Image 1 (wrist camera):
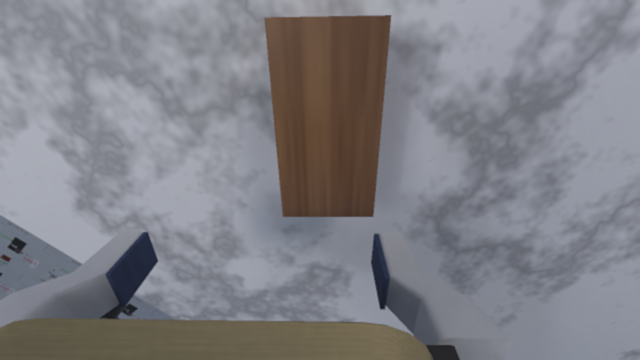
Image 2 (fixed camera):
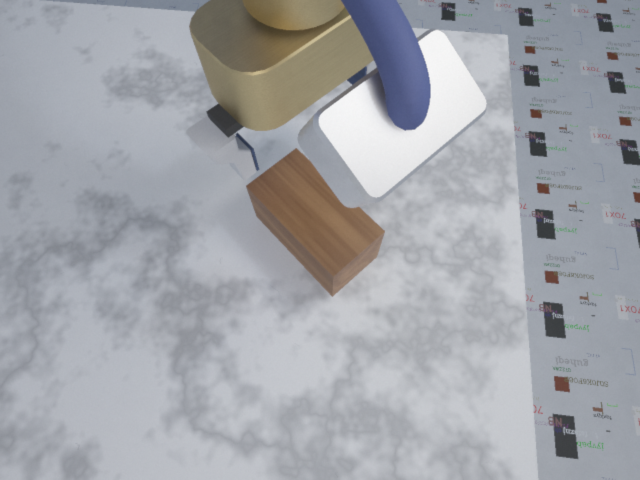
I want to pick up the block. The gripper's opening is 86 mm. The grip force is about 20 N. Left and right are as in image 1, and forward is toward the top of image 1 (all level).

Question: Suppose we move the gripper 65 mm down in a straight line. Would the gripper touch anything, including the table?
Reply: Yes.
